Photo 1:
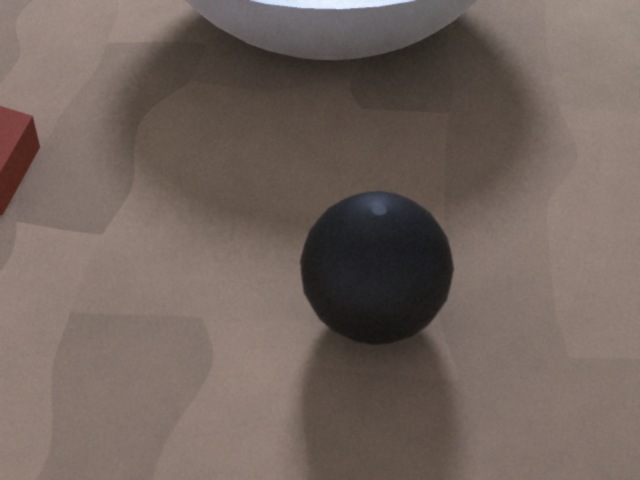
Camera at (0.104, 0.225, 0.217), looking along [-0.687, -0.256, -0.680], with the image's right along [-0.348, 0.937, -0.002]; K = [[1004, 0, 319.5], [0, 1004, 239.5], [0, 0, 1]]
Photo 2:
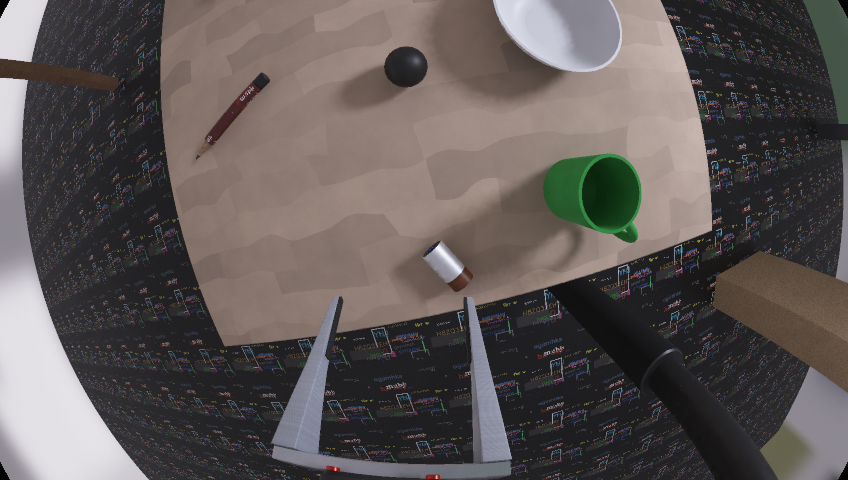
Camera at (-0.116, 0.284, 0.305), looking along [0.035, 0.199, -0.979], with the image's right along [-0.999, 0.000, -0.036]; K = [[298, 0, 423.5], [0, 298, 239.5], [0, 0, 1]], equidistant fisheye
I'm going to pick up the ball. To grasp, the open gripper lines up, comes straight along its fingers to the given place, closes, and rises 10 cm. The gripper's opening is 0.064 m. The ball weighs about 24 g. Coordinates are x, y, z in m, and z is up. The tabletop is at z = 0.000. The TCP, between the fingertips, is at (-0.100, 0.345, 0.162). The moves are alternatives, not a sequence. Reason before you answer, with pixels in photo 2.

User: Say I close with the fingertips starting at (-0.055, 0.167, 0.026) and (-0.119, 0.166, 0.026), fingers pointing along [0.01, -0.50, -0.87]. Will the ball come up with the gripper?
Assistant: Open fingertips: (371, 65) and (437, 61)
Their height above the table: 0.026 m
Way in: clear.
The fingers overlap it by 0.019 m from their tips.
Width at the pads: 0.040 m
Once gripped, the pads press on it about 15° from head-on.
Weight: about 24 g
Center of mass: (405, 66)
The pads can hold that.
Answer: Yes

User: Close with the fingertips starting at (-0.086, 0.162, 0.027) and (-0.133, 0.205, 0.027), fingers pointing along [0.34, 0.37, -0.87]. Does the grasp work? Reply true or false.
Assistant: Open fingertips: (402, 58) and (452, 98)
Their height above the table: 0.027 m
Way in: a finger hits the ball at (406, 48).
Answer: false

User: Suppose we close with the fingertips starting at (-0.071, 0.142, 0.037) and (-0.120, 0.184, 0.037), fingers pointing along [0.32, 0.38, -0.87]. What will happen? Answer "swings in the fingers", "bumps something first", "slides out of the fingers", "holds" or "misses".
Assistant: Open fingertips: (386, 37) and (438, 73)
Their height above the table: 0.037 m
Way in: clear.
The fingers overlap it by 0.002 m from their tips.
They meet a corner or a slope.
That's too steep for friction to hold.
Answer: slides out of the fingers
